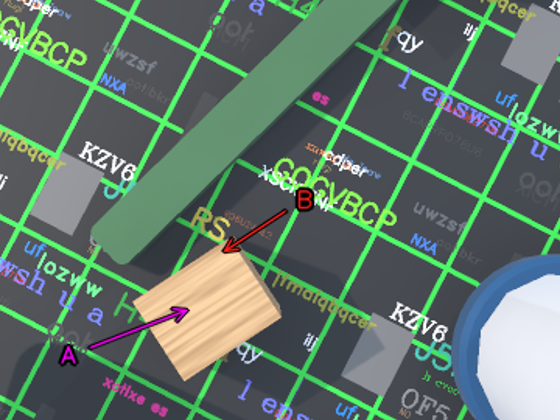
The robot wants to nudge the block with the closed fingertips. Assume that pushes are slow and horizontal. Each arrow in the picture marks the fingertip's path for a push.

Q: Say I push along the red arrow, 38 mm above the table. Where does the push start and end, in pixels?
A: From [285, 211] to [224, 250]

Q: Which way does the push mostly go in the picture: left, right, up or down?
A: left

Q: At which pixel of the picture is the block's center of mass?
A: [210, 304]

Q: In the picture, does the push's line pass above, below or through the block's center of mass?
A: Above it

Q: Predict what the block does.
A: It slides, and turns counterclockwise by about 25° (seen from above).
